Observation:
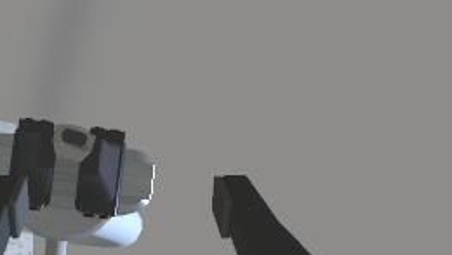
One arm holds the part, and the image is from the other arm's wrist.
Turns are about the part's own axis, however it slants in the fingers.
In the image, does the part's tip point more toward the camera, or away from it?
toward
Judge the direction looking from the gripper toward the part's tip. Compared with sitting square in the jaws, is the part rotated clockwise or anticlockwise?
anticlockwise
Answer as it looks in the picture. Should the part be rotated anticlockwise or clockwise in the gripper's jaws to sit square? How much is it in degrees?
anticlockwise, 10°
